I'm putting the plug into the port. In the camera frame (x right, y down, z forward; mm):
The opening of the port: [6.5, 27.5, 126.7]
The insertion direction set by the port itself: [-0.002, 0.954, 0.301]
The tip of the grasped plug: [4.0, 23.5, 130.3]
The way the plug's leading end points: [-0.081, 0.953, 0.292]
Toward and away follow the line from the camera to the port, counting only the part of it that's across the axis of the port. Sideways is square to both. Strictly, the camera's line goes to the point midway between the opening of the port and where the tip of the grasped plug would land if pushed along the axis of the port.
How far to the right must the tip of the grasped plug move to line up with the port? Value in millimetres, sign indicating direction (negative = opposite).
2.7

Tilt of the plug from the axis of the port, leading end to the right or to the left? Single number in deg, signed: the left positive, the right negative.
5

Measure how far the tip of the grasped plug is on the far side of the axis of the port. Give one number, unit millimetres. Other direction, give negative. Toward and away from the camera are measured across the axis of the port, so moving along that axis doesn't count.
4.5

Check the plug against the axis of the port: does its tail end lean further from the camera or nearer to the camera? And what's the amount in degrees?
Further, 1 degree
